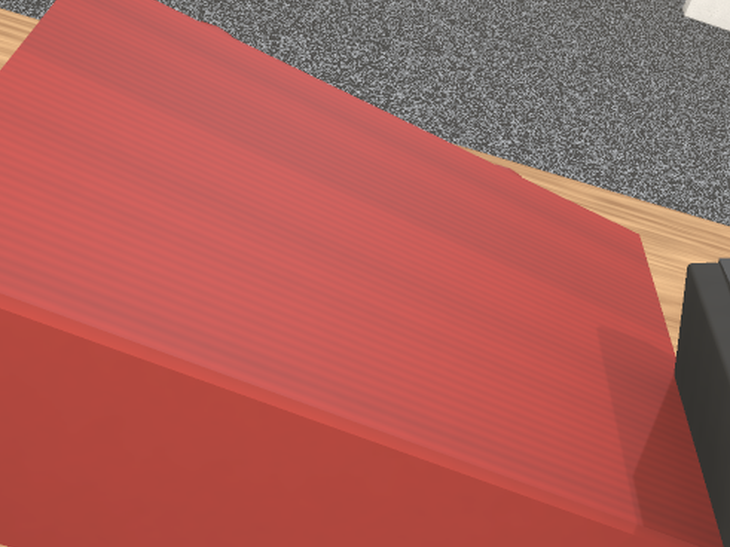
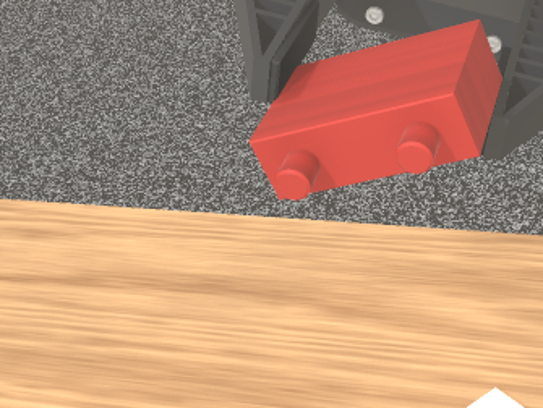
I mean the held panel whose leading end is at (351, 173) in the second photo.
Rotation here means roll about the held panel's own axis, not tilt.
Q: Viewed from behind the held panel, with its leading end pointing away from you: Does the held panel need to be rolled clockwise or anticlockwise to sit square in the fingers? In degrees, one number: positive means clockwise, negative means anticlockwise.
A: -30
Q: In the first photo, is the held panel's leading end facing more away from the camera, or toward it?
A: away
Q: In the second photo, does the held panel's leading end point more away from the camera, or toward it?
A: toward
